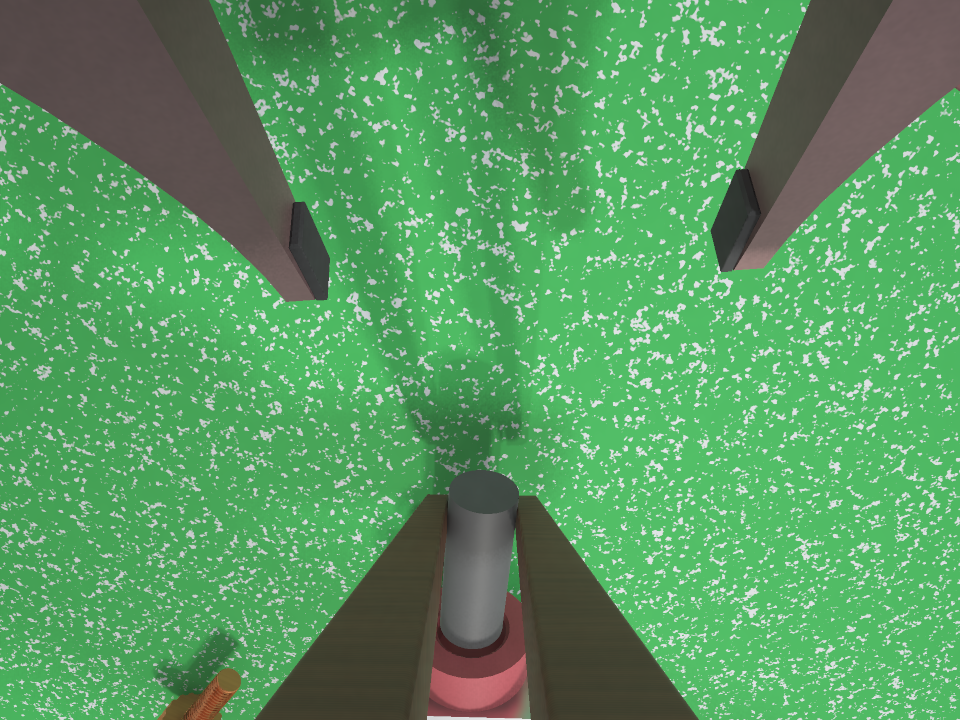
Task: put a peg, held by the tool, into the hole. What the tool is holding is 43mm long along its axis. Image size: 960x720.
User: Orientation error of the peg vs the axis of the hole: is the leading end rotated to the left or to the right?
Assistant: left
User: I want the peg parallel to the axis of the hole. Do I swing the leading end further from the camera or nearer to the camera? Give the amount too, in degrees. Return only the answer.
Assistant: 0°
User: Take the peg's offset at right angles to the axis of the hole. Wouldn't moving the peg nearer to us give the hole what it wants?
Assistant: No
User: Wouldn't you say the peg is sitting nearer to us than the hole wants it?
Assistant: Yes
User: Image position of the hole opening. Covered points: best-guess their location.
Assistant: (471, 626)
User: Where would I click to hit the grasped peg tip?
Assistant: (471, 623)
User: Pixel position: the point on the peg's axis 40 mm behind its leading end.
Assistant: (483, 501)
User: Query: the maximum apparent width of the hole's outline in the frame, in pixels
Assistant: 69 px
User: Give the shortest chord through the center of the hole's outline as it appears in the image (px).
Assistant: 55 px
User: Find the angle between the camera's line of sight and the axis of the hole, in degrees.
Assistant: 42°
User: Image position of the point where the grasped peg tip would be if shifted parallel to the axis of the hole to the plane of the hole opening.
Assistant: (471, 629)
